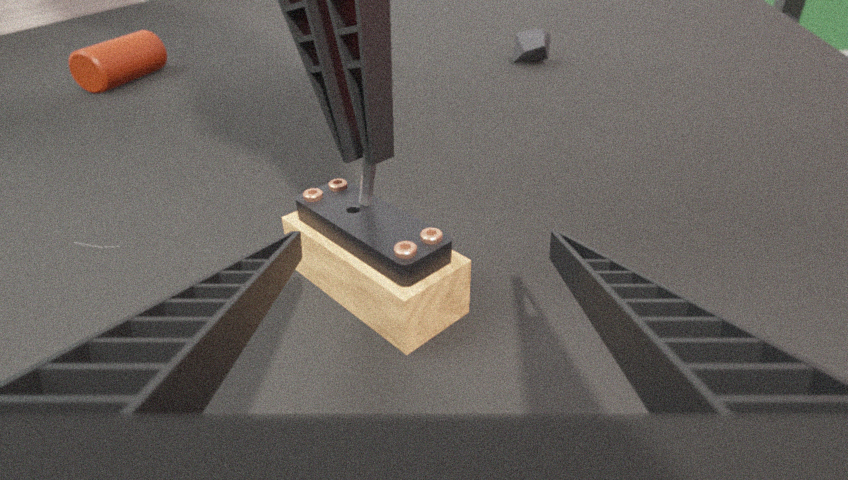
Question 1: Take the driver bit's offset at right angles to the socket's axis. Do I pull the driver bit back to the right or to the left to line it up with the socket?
left
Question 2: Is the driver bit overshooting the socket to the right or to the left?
right
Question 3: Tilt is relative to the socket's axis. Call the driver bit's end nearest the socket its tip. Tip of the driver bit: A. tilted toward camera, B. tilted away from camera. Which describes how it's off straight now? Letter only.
B
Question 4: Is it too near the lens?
No
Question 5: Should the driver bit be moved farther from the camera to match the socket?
No
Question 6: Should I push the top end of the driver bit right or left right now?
Left
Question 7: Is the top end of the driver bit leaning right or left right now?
Right
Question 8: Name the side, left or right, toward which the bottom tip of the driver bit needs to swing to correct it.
right
